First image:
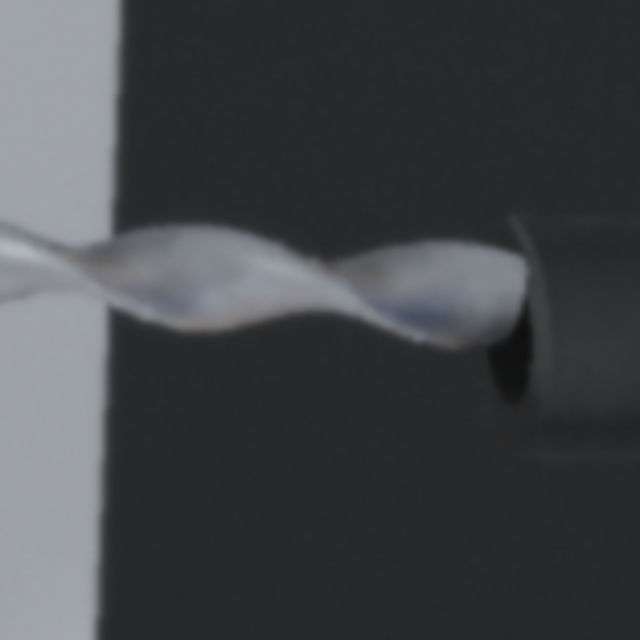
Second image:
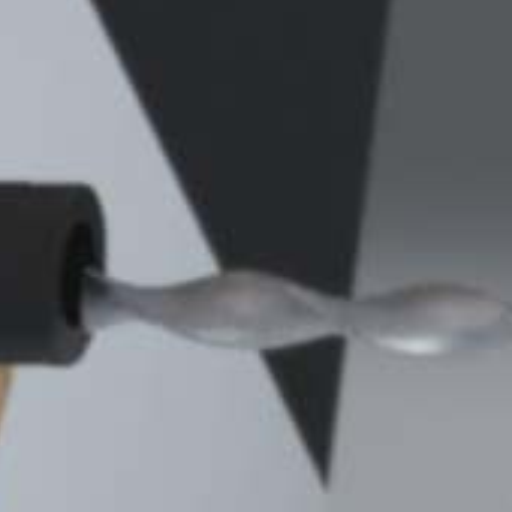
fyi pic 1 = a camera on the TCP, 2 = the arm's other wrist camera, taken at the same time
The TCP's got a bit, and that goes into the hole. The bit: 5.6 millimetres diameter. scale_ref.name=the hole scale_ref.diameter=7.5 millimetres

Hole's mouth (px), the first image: [508, 334]
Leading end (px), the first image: [511, 298]
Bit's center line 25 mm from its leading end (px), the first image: [50, 268]
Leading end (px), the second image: [87, 300]
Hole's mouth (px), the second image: [78, 274]
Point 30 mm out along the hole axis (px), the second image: [510, 285]
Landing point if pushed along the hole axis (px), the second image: [83, 300]
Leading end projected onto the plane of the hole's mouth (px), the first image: [517, 298]

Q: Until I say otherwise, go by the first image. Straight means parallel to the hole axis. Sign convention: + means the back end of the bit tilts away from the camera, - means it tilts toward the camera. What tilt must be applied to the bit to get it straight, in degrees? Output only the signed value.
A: +1.8

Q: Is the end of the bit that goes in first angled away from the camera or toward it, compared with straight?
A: away

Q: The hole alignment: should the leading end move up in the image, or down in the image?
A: Down

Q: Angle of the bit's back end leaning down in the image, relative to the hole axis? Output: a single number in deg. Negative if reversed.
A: -2.1

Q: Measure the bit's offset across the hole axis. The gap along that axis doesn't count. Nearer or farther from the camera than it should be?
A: nearer

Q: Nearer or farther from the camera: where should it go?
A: farther

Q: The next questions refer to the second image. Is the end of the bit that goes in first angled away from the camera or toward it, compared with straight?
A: toward

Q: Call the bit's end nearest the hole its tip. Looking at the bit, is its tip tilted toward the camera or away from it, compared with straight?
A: toward
